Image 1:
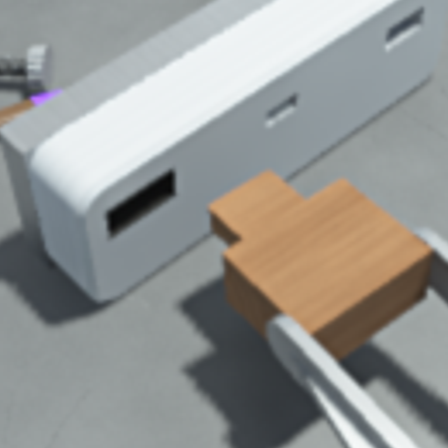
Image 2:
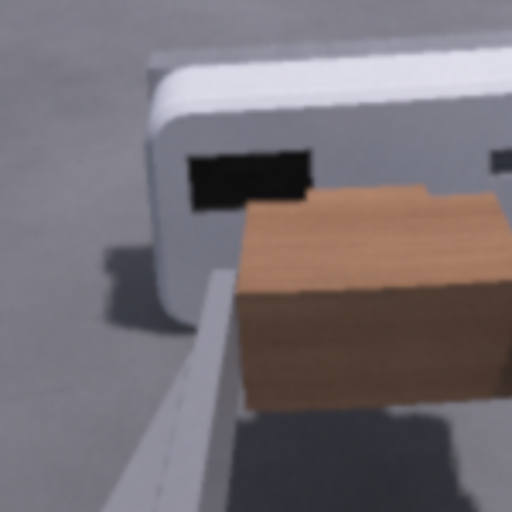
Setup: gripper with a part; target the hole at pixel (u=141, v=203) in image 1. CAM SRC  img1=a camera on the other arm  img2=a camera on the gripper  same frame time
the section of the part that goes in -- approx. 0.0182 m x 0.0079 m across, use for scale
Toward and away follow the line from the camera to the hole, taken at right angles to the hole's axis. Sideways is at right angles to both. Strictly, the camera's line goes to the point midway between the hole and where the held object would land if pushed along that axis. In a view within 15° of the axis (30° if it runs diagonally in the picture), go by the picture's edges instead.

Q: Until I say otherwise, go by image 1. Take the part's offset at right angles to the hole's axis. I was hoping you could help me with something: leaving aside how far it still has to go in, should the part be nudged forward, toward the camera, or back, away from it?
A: forward

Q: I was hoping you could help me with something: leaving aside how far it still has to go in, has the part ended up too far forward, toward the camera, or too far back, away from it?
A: back

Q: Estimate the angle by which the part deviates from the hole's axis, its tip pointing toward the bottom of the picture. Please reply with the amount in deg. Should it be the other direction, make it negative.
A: -2

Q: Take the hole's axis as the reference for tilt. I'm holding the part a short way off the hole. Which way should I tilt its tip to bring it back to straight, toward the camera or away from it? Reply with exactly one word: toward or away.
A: toward

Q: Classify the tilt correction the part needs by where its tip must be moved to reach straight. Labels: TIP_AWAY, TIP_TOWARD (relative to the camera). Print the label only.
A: TIP_TOWARD

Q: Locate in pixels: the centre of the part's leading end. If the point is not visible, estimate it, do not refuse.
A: (238, 198)

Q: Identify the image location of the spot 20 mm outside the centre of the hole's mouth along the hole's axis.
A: (197, 253)

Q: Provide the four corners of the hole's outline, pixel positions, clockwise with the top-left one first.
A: (104, 212), (174, 166), (176, 195), (109, 240)

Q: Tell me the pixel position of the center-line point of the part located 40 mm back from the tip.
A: (357, 303)

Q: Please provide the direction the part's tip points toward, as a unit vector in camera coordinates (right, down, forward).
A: [-0.58, -0.54, 0.61]

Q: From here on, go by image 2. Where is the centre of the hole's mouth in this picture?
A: (251, 181)

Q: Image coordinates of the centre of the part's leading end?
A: (366, 209)

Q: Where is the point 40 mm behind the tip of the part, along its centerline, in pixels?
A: (384, 332)

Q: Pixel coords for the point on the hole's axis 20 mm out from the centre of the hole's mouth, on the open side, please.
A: (254, 234)

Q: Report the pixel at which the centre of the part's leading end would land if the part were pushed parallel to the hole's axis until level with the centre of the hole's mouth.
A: (355, 173)

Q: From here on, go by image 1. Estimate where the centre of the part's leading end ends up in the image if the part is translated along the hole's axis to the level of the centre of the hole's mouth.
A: (198, 165)
